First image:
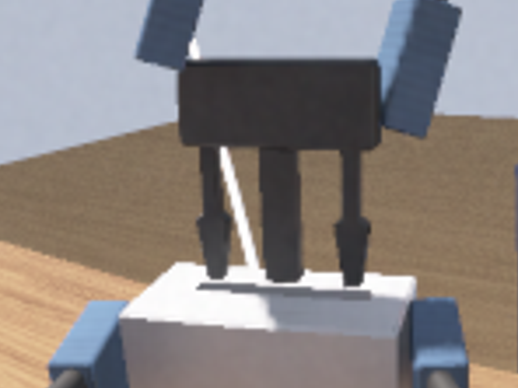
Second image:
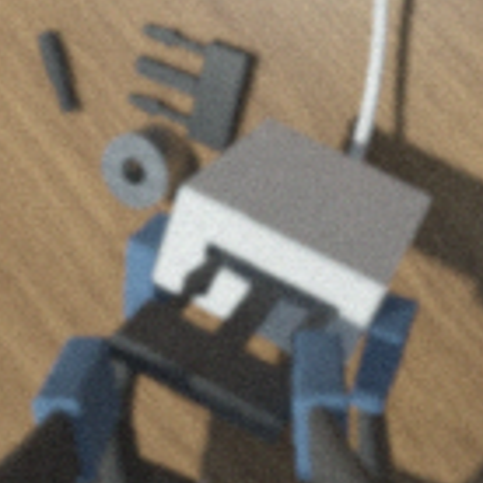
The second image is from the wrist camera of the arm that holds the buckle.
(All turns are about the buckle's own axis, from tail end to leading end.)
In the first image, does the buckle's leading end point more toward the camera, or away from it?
away

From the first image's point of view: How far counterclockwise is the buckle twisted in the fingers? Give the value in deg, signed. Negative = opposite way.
-23

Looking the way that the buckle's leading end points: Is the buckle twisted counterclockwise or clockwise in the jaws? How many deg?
clockwise, 23°

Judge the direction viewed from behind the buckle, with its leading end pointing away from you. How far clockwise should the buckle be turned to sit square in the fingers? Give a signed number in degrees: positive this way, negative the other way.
-23
